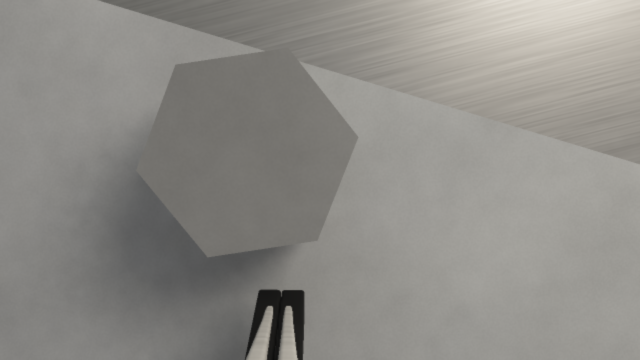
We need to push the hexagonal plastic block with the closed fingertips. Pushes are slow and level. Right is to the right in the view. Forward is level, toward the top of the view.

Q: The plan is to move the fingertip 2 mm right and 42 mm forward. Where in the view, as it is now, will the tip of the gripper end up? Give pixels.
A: [286, 188]

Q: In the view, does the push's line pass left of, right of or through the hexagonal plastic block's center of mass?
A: Right of it

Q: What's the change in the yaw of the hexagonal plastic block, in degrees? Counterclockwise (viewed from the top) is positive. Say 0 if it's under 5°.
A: 6
